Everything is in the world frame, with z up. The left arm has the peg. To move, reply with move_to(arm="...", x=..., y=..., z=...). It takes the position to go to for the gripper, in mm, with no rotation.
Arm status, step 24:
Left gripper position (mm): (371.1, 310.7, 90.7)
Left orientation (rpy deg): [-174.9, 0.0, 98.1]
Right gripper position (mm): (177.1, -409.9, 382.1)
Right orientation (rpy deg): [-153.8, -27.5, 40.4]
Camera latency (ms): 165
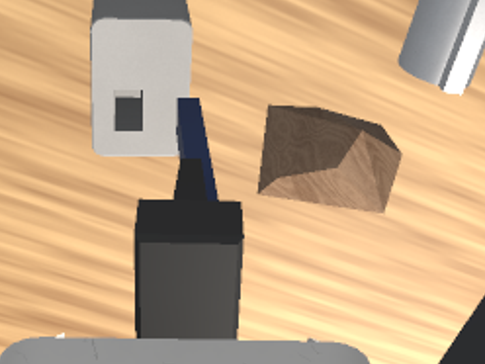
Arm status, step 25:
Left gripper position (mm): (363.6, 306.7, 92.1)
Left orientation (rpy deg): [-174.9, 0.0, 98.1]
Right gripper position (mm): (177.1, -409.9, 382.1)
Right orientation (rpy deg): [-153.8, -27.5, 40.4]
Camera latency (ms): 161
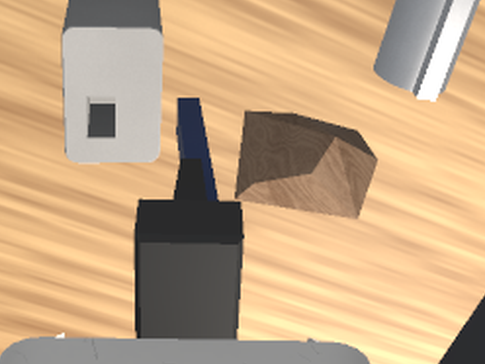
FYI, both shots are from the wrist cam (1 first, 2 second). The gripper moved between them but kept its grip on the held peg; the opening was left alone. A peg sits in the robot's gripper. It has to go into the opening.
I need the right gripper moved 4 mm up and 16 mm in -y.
move_to(arm="right", x=177.1, y=-425.9, z=386.1)
